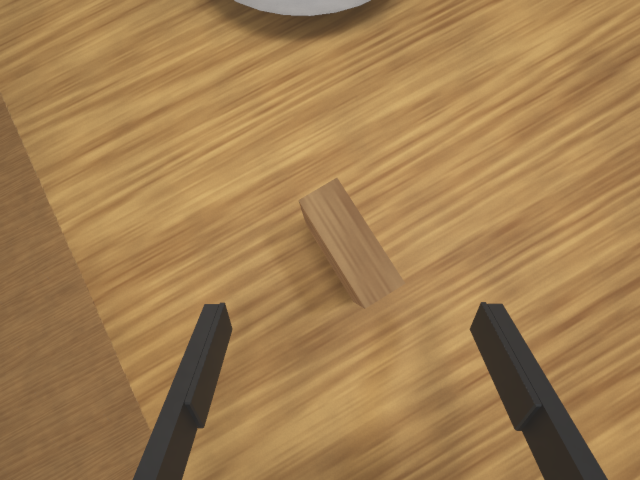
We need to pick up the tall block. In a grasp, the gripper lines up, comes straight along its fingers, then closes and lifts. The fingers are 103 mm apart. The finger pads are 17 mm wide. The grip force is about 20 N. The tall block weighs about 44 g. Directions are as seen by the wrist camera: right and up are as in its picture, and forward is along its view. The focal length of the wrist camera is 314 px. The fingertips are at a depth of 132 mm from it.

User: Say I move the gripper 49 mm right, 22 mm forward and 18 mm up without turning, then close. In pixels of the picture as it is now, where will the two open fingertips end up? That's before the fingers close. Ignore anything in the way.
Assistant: [340, 267] and [551, 267]

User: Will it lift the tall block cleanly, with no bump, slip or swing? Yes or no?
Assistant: No
